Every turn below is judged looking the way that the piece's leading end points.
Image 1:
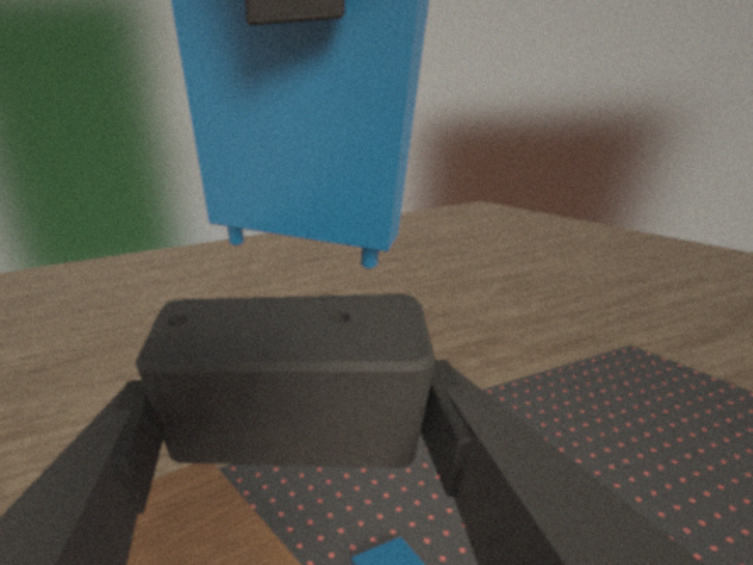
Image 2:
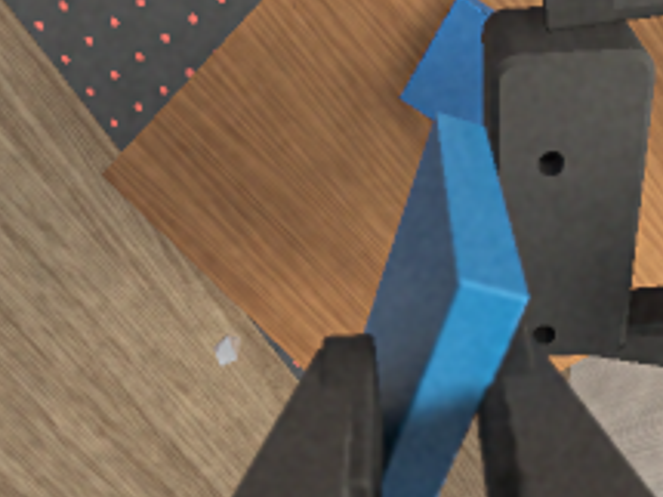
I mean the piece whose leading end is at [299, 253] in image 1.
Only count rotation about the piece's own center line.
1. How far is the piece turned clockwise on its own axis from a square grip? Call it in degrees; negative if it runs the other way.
+21

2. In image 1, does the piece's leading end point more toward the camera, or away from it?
Away

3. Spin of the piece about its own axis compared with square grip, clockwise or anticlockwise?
Clockwise
